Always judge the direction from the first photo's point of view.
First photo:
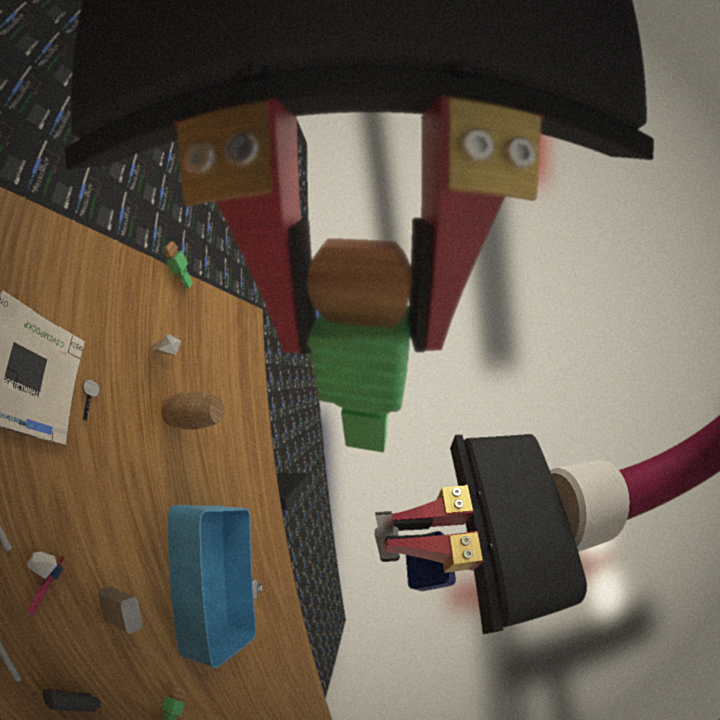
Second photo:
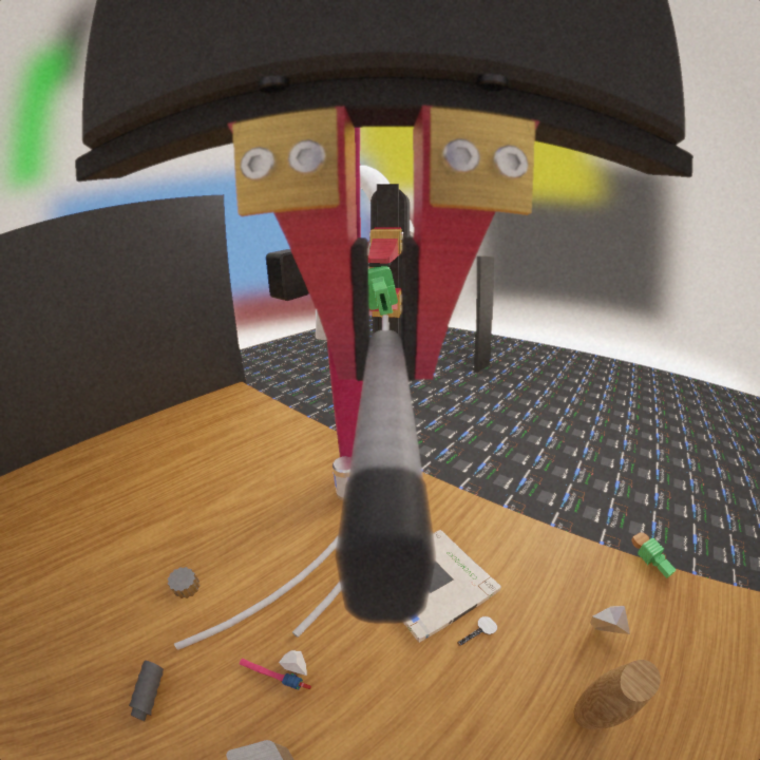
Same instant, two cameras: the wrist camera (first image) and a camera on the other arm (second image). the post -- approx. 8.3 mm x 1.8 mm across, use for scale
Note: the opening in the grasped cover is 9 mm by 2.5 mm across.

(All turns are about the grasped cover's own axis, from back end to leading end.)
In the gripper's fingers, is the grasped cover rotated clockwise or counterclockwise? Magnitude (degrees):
Clockwise, 13°
